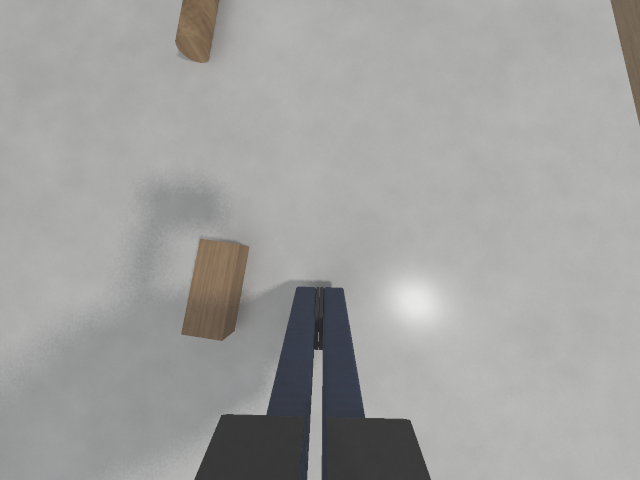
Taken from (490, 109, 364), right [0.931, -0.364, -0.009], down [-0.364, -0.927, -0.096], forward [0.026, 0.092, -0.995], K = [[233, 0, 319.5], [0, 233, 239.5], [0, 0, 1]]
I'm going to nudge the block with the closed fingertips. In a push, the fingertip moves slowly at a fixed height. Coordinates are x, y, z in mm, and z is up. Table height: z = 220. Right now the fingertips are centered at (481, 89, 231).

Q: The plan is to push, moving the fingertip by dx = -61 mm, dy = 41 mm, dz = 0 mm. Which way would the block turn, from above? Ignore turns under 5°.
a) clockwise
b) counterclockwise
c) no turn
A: b
